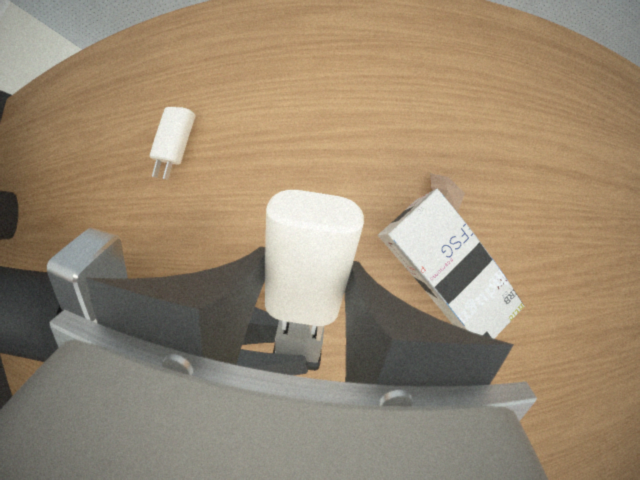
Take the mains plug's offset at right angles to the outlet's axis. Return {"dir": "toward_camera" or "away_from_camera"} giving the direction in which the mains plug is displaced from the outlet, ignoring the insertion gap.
{"dir": "away_from_camera"}

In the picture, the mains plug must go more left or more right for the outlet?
More right
